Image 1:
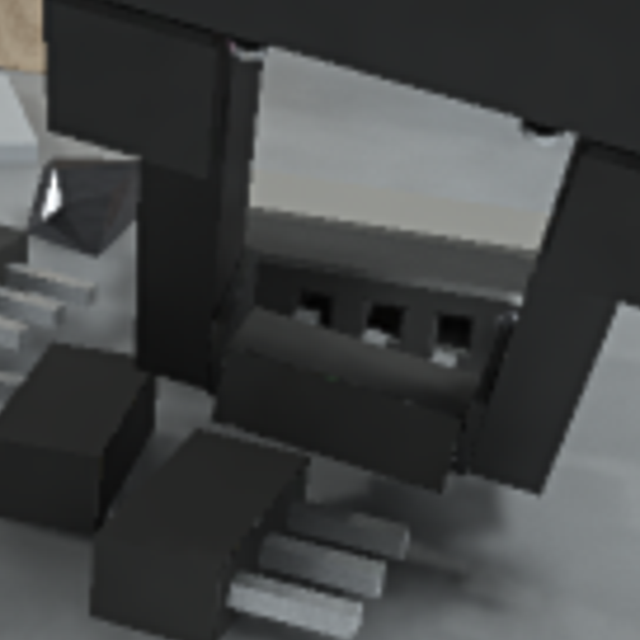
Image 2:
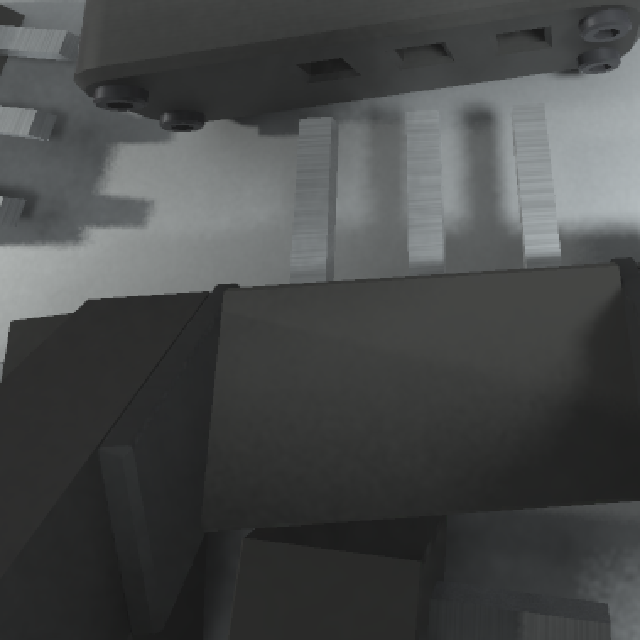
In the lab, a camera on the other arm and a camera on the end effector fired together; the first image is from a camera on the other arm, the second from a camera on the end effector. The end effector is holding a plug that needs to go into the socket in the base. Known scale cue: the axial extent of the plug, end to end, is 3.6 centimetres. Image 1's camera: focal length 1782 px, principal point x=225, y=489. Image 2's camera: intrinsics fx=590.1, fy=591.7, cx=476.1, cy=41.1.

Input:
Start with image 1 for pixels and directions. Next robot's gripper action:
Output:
Tilt the plug's rear end 3° to the right, pivoting on its leading end. Turn it 7° anticlockwise, as seen from its rear end. Shift the plug 1.0 mm toward the viewer. Then guide it straight in.
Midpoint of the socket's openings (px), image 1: x=383, y=322
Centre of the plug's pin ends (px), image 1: x=374, y=341
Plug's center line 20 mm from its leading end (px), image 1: x=353, y=383
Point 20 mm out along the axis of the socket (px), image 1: x=367, y=367
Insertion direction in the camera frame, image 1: [0.21, -0.44, 0.87]
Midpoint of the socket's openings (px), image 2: x=421, y=56
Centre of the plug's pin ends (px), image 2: x=423, y=115
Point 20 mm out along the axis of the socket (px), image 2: x=434, y=233
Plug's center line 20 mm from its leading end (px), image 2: x=428, y=305
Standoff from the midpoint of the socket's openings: 6.8 mm
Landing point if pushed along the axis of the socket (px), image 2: x=419, y=59
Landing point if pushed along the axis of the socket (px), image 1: x=380, y=326
